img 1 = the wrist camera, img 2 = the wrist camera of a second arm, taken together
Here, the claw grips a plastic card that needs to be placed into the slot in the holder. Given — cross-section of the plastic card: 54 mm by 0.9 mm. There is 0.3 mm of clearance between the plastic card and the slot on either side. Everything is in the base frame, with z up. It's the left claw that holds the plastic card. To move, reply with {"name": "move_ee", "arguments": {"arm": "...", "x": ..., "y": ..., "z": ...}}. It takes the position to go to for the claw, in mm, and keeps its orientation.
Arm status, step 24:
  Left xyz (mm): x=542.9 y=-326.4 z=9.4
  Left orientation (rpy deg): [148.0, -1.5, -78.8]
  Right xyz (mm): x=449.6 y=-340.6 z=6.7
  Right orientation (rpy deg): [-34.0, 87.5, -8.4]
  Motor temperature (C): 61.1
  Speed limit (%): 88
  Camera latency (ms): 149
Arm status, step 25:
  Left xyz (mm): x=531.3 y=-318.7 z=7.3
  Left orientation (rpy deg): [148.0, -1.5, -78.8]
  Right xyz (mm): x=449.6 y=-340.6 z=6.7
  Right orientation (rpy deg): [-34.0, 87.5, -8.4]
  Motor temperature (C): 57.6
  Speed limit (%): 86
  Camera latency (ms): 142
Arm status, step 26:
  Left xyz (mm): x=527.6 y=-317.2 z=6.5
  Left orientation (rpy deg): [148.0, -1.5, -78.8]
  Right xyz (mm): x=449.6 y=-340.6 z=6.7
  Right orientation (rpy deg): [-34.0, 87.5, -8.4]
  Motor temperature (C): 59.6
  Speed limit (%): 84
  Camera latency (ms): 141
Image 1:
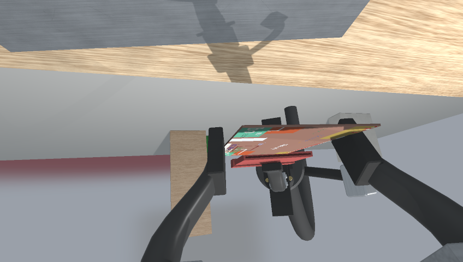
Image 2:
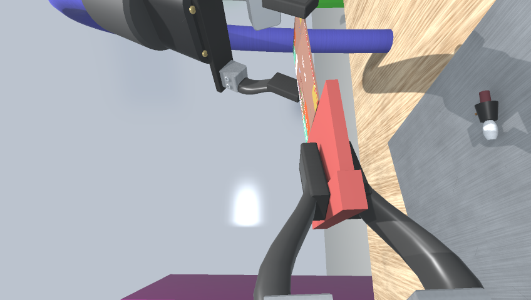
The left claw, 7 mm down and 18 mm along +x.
{"name": "move_ee", "arguments": {"arm": "left", "x": 545.6, "y": -317.2, "z": -0.5}}
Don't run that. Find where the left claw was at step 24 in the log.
x=542.9 y=-326.4 z=9.4
